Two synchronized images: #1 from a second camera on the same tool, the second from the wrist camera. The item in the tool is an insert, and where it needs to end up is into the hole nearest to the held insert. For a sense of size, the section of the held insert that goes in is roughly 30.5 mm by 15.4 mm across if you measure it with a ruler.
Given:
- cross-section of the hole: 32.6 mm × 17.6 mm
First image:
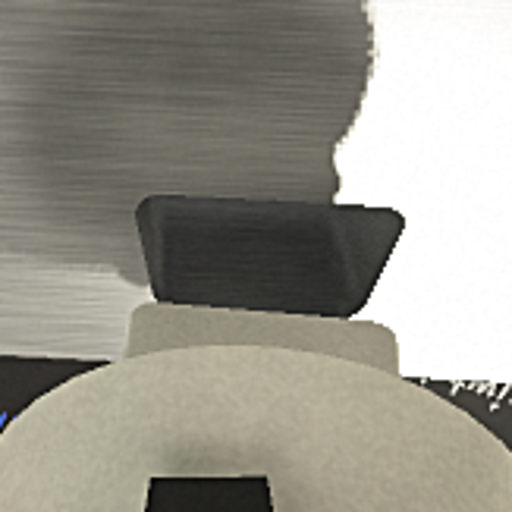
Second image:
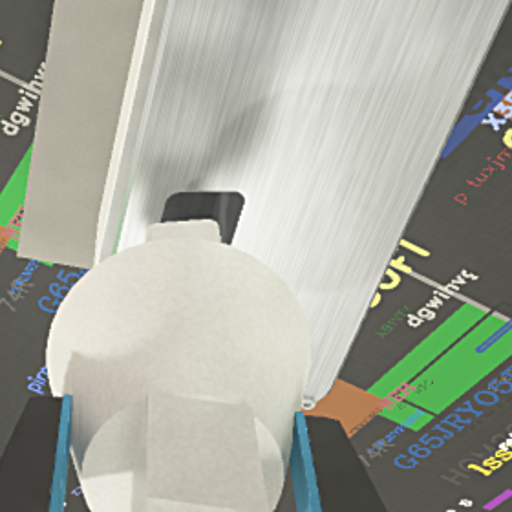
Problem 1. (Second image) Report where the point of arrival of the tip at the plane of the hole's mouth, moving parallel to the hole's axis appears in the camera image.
(172, 231)

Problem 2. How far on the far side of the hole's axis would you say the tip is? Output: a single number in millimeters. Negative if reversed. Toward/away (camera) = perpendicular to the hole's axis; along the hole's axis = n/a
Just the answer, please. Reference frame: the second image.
-2.6

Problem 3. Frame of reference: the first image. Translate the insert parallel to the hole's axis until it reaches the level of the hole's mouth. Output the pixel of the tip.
(248, 294)

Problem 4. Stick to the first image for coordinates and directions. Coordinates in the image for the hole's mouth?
(264, 259)

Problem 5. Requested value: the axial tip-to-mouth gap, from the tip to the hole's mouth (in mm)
12.8 mm

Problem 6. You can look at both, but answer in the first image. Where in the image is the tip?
(258, 361)

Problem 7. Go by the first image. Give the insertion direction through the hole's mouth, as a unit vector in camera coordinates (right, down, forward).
[0.03, -0.47, 0.88]

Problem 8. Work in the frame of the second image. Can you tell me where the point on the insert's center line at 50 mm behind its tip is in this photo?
(180, 455)

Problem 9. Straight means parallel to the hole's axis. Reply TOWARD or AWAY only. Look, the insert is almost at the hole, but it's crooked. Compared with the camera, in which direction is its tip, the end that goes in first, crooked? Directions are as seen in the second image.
AWAY

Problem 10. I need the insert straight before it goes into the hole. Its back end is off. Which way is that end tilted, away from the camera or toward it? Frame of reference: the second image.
Toward the camera.

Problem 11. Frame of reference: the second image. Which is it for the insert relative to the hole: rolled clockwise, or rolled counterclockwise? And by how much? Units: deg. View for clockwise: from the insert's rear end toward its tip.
Counterclockwise, 3°

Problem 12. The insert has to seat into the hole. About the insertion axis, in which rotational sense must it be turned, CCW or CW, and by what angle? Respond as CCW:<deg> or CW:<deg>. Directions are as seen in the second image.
CW:3

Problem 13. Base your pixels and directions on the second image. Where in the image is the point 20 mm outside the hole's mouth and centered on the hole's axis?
(196, 303)

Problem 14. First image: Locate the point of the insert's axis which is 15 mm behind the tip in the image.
(257, 450)

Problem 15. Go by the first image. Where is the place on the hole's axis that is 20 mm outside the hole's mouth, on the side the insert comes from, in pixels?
(283, 366)

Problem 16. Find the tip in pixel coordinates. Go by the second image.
(172, 270)

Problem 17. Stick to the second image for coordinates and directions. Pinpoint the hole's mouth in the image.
(194, 240)
